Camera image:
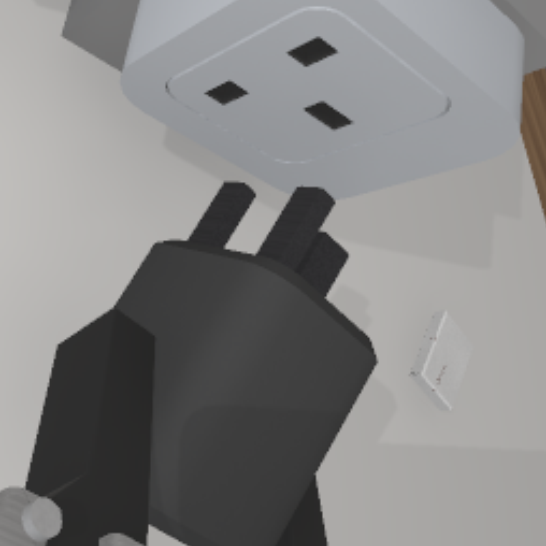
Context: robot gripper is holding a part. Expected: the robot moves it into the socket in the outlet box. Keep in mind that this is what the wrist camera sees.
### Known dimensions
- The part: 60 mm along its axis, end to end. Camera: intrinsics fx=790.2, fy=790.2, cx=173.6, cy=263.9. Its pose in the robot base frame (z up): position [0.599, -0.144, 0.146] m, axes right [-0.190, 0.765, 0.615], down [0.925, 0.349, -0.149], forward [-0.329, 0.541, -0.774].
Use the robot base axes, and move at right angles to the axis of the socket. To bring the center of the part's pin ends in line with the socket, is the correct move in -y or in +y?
-y
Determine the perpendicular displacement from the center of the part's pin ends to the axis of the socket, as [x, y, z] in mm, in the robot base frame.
[0.0, -8.4, 2.3]
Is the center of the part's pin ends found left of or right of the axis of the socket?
right
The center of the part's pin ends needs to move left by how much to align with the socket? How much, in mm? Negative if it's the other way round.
+4.5
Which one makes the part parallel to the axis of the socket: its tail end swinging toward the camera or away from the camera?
toward
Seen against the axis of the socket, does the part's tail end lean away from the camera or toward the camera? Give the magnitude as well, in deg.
away, 4°
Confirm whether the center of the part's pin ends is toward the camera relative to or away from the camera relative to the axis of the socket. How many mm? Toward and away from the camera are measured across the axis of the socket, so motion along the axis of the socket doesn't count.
away, 7.4 mm
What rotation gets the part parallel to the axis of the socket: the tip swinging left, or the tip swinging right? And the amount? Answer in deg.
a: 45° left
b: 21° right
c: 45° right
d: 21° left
d
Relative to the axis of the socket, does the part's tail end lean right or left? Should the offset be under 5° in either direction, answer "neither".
left
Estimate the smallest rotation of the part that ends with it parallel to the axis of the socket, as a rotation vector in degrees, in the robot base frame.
[0, -17, 13]
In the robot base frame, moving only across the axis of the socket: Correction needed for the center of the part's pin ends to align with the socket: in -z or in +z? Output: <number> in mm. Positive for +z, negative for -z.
+2.3
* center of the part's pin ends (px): (308, 219)
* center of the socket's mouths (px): (302, 98)
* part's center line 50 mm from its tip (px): (168, 452)
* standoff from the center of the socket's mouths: 21.1 mm
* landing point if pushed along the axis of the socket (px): (322, 121)
